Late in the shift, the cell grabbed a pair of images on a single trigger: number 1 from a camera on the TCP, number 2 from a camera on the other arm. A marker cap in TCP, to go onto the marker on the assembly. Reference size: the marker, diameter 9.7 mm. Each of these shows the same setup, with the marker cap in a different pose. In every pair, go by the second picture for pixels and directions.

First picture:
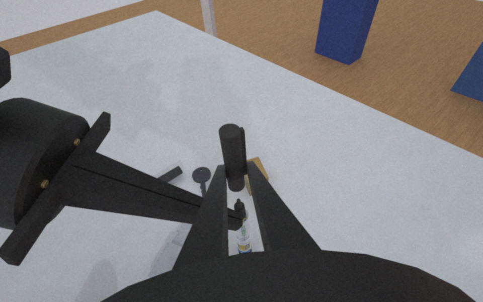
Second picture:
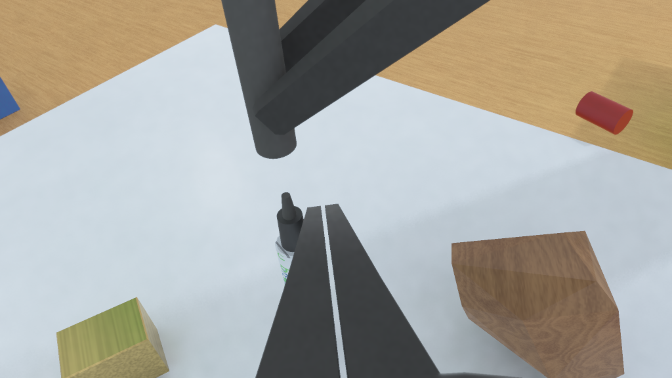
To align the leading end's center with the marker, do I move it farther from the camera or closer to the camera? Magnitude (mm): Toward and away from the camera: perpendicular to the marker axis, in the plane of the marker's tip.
0 mm

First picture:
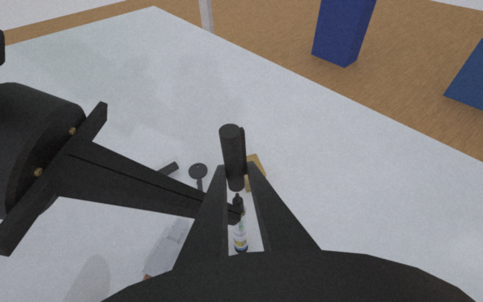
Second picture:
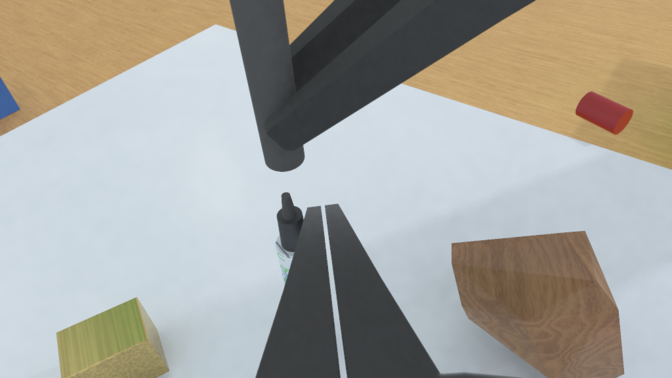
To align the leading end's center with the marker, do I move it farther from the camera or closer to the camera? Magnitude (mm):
0 mm

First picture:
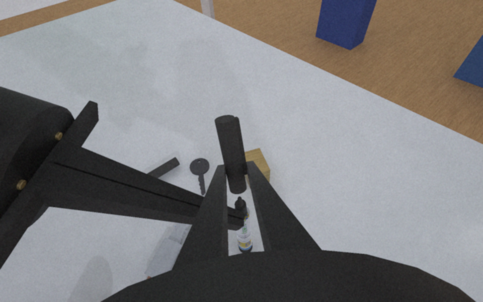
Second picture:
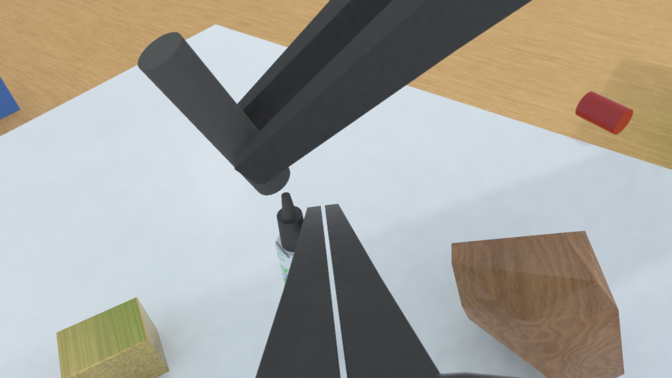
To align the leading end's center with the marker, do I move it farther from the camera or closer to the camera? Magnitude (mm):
0 mm

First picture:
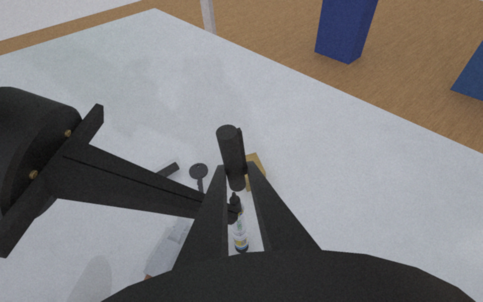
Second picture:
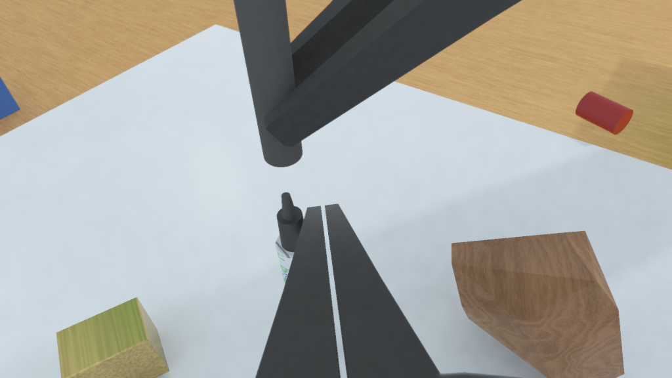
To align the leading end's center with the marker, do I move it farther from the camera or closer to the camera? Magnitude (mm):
Closer, 4 mm

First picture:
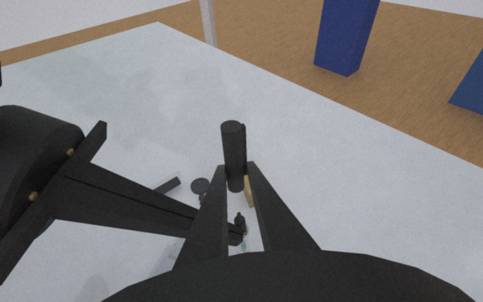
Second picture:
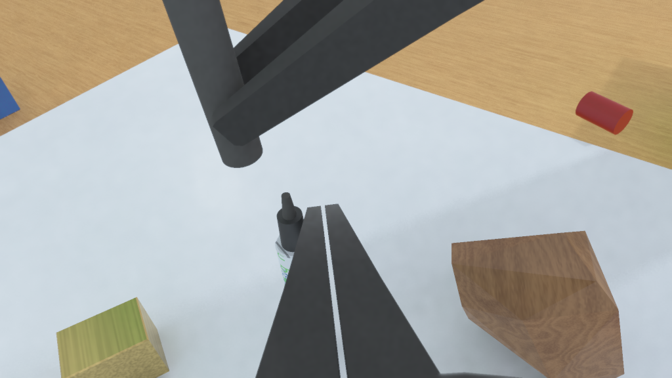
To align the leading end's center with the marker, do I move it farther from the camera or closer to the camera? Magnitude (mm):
0 mm
